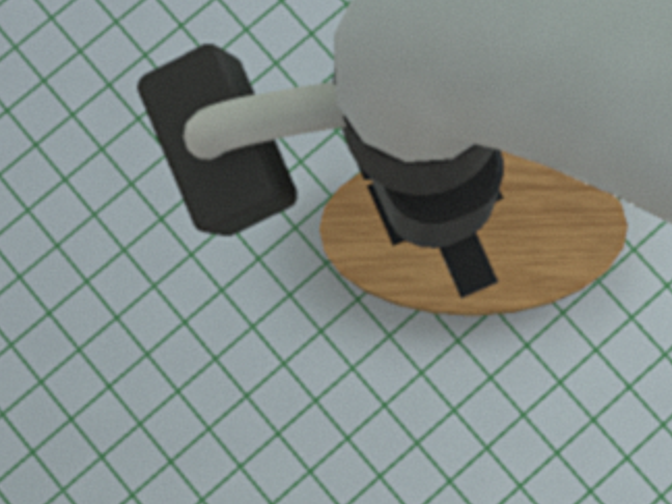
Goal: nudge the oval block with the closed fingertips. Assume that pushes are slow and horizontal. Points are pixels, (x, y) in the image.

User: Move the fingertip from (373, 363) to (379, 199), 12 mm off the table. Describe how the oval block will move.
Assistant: It slides, and turns clockwise by about 35° (seen from above).

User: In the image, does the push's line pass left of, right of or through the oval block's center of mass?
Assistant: Left of it

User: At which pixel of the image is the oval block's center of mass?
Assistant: (472, 230)
